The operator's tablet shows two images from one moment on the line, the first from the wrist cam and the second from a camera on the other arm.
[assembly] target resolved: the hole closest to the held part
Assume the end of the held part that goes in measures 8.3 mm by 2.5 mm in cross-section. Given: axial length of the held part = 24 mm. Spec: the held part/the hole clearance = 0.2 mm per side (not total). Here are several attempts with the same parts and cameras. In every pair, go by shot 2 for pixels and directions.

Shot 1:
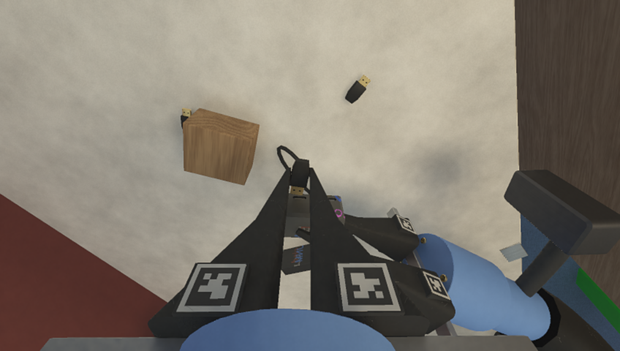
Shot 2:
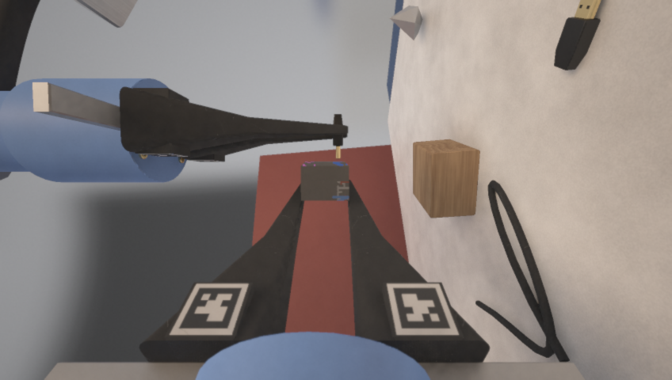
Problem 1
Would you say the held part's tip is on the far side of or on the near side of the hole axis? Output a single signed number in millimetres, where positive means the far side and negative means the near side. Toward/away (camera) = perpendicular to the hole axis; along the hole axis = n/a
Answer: +2
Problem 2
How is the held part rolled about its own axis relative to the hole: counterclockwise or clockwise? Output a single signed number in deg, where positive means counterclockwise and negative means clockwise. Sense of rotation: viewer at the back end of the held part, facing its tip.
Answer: 0
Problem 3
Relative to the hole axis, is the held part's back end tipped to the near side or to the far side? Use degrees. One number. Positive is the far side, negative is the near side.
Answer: -6
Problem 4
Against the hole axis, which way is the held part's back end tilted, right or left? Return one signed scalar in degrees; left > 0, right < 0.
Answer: 0
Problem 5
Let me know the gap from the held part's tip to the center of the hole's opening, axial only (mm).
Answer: 2 mm

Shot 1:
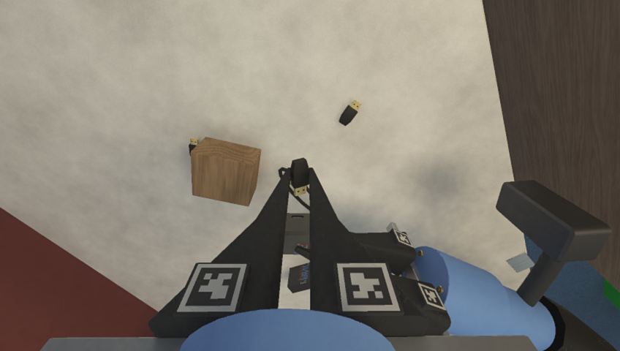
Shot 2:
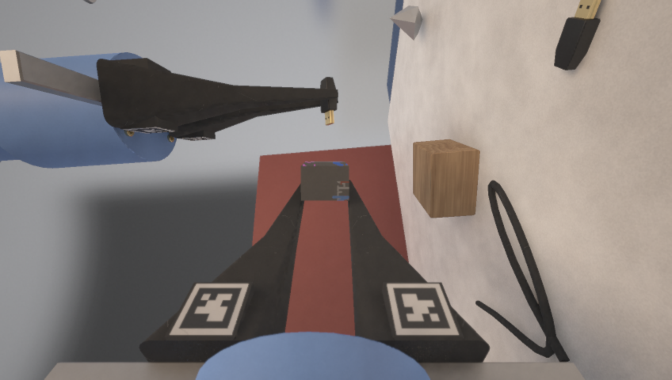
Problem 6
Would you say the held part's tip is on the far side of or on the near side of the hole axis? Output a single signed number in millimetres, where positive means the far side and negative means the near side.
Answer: -2
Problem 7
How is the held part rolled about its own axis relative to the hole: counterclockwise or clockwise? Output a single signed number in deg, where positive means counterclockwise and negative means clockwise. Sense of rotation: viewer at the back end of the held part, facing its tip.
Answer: +27
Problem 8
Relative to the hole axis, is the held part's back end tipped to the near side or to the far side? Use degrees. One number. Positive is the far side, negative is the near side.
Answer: +1
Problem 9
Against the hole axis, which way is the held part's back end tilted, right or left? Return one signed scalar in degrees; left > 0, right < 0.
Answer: +4
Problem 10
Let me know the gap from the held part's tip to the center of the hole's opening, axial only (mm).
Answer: 21 mm
